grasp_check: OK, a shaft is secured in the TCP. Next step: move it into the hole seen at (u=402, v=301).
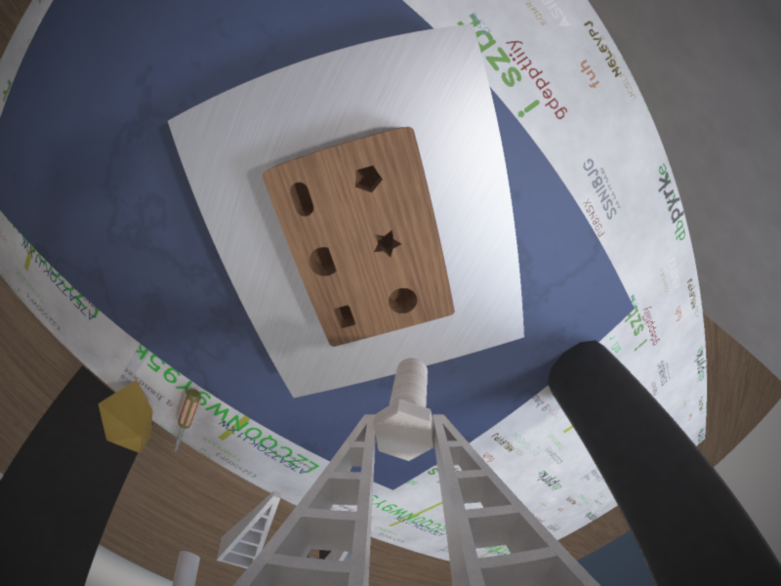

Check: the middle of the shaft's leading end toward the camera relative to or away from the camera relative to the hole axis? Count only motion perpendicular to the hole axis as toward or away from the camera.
away
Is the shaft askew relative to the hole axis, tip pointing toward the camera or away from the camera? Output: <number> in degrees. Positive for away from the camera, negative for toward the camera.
13
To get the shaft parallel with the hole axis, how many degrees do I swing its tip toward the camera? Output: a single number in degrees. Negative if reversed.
13
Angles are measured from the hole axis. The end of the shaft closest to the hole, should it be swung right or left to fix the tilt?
It should be swung left.
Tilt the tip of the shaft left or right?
Left
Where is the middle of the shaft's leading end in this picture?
[412, 371]
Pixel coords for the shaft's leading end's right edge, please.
[427, 369]
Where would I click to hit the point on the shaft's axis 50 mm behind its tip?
[404, 428]
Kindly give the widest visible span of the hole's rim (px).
29 px
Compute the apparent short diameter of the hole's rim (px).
25 px
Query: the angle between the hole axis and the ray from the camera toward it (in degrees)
29°
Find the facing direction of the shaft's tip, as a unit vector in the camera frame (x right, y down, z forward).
[0.12, -0.30, 0.95]
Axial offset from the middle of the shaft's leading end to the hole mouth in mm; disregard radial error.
32.9 mm
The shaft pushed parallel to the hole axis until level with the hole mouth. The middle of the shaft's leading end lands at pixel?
[404, 337]
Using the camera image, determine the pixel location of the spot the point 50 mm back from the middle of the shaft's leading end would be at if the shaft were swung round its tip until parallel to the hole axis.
[427, 443]
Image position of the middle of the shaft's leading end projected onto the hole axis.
[410, 331]
